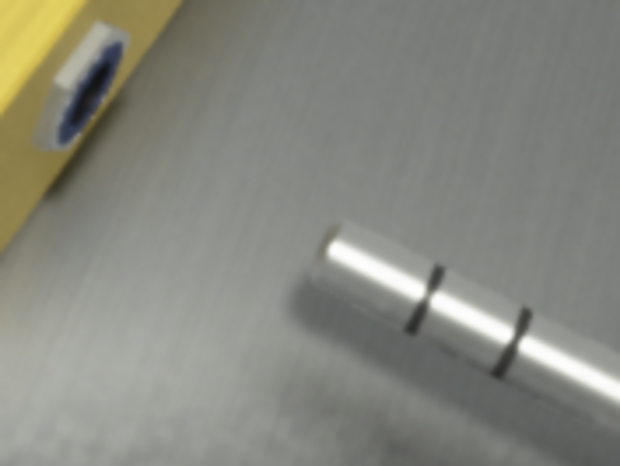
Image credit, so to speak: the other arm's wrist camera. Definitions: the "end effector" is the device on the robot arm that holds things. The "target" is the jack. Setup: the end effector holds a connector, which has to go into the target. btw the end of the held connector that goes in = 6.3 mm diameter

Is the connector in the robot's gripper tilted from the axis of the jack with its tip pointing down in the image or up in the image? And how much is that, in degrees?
4° down
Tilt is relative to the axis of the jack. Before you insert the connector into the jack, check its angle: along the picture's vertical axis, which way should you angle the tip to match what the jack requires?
Up
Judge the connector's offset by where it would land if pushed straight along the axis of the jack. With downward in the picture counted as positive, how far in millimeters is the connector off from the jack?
+1.4 mm
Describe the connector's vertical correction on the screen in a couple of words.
Move it up
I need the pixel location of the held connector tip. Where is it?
[319, 247]
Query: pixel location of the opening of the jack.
[90, 93]
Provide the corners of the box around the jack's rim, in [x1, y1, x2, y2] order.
[70, 60, 111, 126]
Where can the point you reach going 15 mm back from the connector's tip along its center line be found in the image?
[487, 331]
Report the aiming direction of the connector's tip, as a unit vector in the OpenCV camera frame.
[-0.86, -0.41, 0.29]
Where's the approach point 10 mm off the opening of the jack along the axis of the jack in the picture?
[184, 149]
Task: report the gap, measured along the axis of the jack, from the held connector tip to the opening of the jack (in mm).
24.4
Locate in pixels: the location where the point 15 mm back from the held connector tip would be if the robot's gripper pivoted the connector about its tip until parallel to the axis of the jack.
[480, 343]
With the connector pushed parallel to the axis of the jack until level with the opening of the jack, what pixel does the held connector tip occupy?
[81, 105]
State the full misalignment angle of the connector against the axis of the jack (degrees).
4
